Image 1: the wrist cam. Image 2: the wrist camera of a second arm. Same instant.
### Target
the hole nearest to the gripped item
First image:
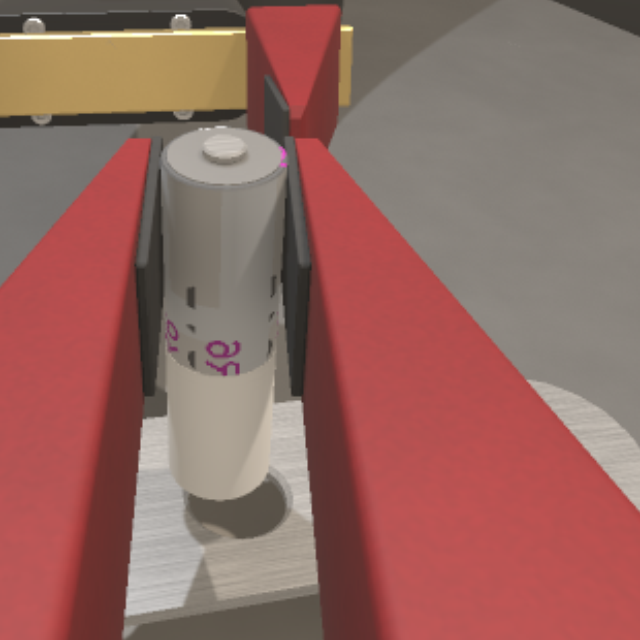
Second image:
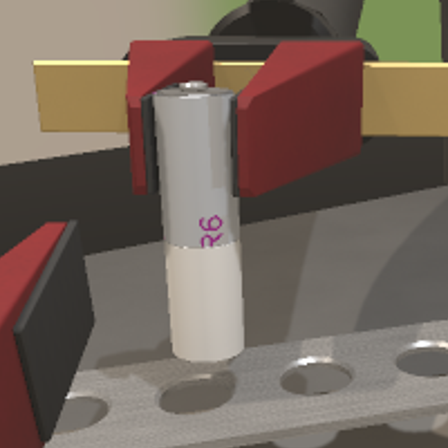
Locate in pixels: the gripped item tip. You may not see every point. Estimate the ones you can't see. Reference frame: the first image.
[218, 462]

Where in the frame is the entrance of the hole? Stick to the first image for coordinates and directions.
[238, 494]

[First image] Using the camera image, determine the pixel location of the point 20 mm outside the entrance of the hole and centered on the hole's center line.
[249, 392]

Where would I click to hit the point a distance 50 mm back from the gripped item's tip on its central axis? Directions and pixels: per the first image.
[224, 154]

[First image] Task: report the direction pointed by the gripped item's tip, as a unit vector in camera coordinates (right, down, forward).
[-0.01, 0.83, 0.56]

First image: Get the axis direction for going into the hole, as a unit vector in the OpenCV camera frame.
[-0.07, 0.85, 0.52]

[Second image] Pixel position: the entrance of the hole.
[195, 393]

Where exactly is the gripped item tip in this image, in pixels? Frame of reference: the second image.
[208, 349]

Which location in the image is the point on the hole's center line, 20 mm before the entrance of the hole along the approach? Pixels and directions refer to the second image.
[182, 302]

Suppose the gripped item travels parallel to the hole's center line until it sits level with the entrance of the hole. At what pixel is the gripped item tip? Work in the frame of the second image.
[213, 387]

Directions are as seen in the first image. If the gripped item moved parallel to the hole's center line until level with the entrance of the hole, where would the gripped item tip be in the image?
[214, 504]

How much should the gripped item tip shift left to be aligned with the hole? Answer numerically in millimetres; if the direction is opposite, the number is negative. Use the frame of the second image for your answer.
3.9

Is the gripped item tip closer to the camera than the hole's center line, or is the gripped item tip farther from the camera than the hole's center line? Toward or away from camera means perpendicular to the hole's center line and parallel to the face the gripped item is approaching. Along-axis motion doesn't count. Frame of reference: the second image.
farther

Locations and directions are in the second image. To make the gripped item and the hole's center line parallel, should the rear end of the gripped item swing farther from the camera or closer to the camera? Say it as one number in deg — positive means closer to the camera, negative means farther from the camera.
2

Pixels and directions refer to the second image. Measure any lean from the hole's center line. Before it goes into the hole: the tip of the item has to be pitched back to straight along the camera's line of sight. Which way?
Away from the lens

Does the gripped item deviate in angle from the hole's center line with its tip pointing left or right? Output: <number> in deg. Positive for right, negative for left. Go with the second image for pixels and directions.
-4

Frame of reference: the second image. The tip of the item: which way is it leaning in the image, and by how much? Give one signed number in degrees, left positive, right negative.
4°

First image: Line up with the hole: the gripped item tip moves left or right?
right

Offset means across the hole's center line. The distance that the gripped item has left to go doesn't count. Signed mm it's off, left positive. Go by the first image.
3.2 mm

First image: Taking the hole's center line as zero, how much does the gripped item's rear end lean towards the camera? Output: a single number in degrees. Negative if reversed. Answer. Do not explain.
3

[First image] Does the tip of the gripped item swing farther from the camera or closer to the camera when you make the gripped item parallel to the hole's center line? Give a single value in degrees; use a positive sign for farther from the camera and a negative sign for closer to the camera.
-3
